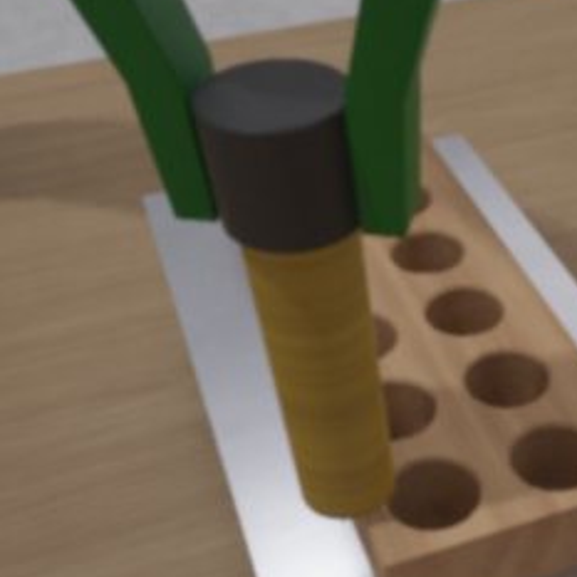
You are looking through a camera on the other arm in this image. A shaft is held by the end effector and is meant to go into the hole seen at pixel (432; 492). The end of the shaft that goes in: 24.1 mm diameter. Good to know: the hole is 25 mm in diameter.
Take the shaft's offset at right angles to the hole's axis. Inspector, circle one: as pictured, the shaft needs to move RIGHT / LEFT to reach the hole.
Right
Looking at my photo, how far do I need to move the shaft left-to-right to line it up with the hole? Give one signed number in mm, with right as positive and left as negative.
+21.2 mm
